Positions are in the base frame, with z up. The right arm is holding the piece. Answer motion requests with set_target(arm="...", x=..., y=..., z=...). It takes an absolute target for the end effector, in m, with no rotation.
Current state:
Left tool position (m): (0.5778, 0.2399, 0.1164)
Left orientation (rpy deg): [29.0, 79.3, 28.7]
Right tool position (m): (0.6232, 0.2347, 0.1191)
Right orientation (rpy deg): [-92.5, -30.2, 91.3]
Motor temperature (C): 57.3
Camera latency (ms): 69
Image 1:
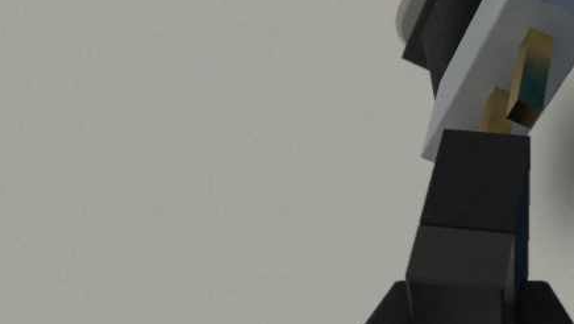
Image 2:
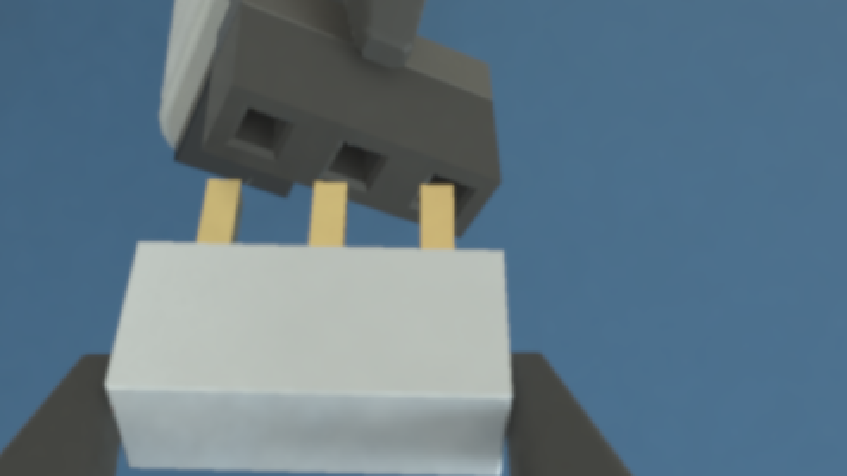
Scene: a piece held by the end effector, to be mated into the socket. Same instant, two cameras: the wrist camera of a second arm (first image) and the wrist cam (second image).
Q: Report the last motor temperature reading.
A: 57.3 C
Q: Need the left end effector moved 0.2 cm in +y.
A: set_target(arm="left", x=0.5778, y=0.2419, z=0.1164)
